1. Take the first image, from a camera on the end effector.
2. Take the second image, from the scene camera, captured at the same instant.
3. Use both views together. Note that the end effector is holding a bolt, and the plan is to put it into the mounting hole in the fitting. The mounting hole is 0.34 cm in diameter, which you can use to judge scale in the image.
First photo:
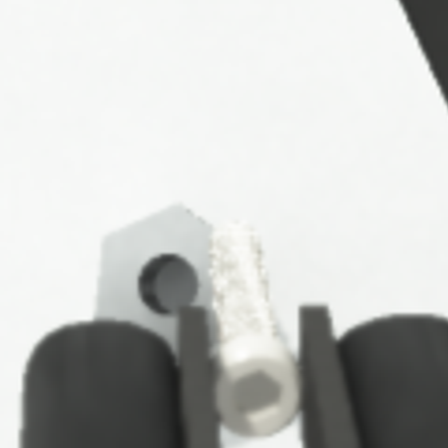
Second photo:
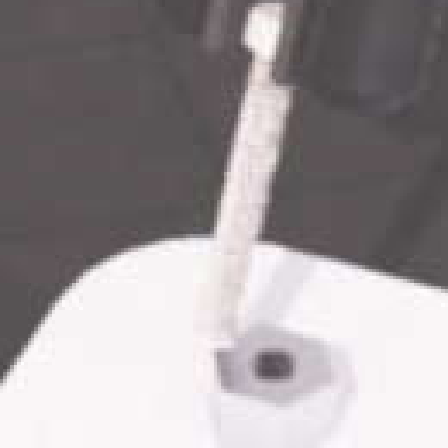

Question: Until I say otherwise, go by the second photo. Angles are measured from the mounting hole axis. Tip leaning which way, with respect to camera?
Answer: Toward the camera.
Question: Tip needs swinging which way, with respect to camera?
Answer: Away from the camera.
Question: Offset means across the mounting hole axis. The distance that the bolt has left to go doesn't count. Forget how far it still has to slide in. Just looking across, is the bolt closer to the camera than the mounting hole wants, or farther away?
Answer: farther away
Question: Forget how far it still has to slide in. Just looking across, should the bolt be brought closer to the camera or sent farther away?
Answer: closer
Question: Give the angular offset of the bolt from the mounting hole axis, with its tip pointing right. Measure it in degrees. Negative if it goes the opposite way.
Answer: -9
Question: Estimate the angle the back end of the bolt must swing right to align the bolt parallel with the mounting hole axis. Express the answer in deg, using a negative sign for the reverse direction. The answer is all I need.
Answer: -9
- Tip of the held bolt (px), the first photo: x=234, y=245
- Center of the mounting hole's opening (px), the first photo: x=168, y=284
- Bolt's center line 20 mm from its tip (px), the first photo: x=252, y=369
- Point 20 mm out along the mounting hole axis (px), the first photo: x=144, y=281
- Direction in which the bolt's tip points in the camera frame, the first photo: [-0.02, -0.16, 0.99]
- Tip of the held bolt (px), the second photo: x=213, y=338
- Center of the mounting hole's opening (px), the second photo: x=273, y=365
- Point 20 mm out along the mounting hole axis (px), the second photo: x=286, y=131
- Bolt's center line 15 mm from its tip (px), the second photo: x=258, y=136
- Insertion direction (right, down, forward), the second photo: [-0.03, 0.75, 0.66]
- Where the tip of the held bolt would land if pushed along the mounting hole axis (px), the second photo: x=212, y=352
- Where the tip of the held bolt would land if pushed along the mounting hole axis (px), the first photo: x=235, y=246
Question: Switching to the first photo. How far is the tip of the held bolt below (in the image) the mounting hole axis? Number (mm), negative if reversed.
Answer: -2.1
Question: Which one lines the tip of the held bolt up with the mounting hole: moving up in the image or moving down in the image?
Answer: Down
